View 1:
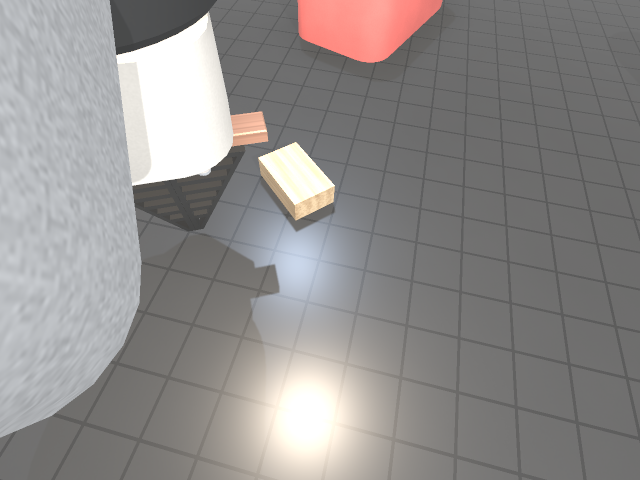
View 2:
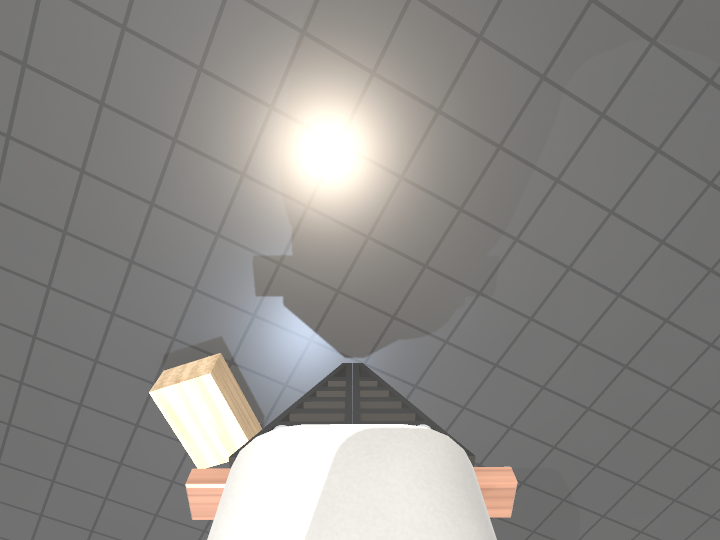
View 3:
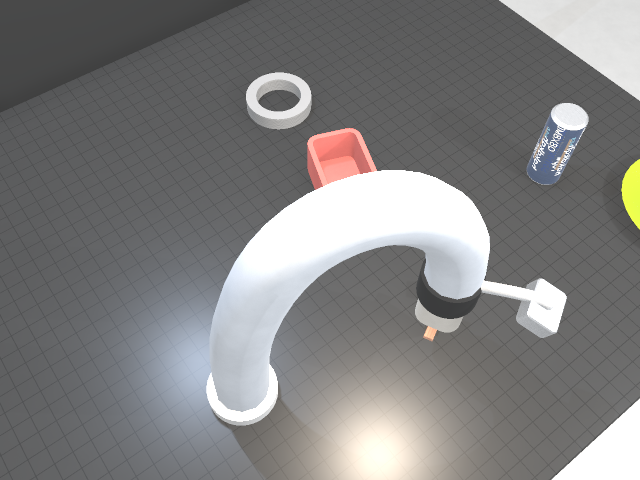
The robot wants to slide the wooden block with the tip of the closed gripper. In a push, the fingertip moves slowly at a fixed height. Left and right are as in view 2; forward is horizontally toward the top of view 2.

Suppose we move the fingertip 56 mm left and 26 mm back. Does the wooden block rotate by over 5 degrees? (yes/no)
yes

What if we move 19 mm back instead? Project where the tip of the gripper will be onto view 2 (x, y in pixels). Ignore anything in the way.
(352, 406)
